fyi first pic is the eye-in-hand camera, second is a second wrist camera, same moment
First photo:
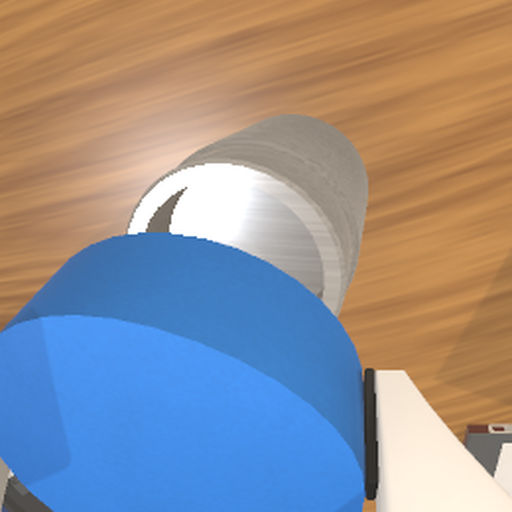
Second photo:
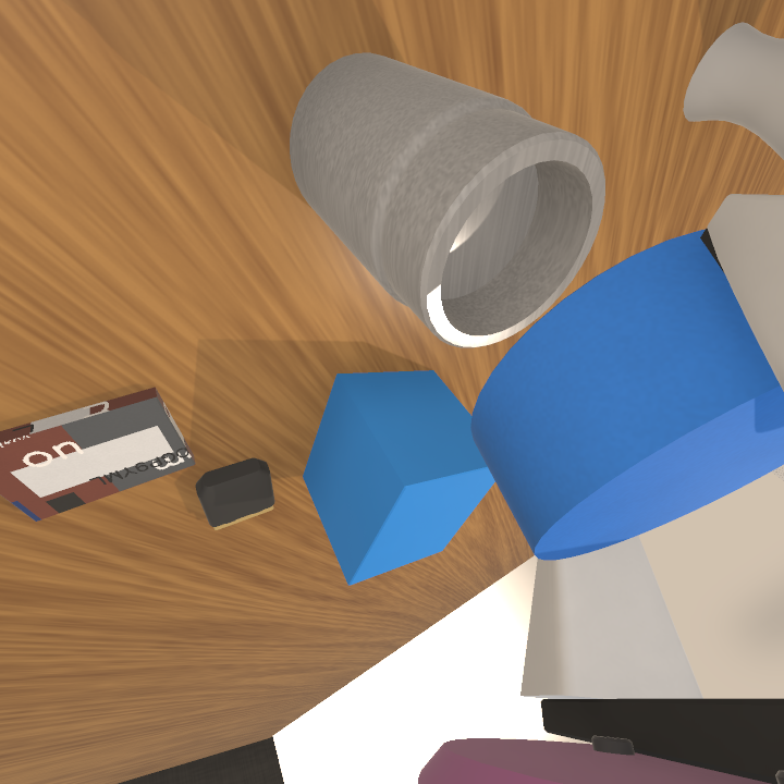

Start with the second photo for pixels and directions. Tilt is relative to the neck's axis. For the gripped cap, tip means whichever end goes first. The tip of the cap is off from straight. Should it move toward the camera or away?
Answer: toward
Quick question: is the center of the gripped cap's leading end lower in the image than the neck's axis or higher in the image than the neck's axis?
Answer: Lower
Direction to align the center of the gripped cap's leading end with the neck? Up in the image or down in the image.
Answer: Up
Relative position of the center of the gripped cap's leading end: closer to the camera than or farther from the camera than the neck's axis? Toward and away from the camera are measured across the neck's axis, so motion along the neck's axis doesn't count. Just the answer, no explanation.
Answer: Closer
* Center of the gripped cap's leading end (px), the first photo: (193, 376)
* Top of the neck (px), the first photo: (228, 273)
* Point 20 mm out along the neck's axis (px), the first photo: (197, 312)
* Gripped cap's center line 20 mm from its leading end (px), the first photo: (158, 467)
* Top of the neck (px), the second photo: (518, 260)
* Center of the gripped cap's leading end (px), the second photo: (610, 371)
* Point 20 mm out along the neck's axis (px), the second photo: (585, 308)
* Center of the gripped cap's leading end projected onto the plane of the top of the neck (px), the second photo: (495, 279)
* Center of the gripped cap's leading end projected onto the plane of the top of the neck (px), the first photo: (243, 298)
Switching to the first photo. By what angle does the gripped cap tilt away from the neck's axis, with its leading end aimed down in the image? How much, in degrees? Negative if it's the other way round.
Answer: -9
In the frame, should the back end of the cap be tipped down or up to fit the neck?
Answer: up
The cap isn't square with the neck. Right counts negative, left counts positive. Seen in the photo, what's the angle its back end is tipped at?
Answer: -3°
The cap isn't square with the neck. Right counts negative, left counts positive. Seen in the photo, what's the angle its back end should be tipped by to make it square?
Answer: 3°
